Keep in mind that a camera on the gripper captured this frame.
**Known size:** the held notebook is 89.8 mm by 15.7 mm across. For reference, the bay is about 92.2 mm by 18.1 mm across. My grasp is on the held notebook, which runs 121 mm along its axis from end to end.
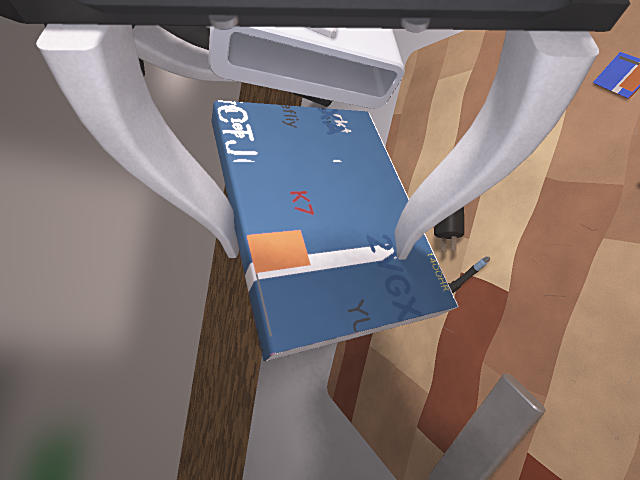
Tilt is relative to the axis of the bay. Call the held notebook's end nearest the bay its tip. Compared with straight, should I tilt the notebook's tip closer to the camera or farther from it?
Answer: Farther from the camera.
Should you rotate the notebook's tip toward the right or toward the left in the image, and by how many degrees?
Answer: Toward the right, 10°
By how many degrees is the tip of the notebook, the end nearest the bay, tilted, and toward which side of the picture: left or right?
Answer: 10° to the left
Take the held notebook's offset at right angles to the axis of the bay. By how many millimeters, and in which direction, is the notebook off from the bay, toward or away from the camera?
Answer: 14 mm away from the camera
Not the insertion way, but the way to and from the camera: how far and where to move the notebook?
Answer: 14 mm closer to the camera
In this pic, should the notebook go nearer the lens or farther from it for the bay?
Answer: Nearer
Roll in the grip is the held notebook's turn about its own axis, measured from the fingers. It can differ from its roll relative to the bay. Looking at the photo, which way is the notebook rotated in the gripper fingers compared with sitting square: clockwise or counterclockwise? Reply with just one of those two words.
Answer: clockwise
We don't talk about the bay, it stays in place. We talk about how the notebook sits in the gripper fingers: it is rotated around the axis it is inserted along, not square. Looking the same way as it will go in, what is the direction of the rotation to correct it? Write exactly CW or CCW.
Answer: CCW
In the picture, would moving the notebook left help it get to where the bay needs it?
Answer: No
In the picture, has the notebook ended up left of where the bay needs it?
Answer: Yes
